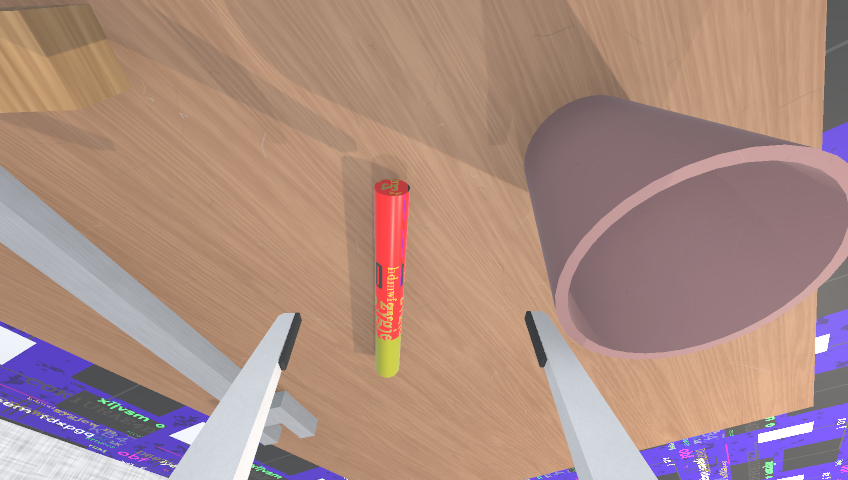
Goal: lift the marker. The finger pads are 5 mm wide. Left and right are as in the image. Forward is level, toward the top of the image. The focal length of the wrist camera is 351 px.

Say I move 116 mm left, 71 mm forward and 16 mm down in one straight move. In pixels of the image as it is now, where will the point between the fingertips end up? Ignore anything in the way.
(6, 115)

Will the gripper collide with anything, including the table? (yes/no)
no
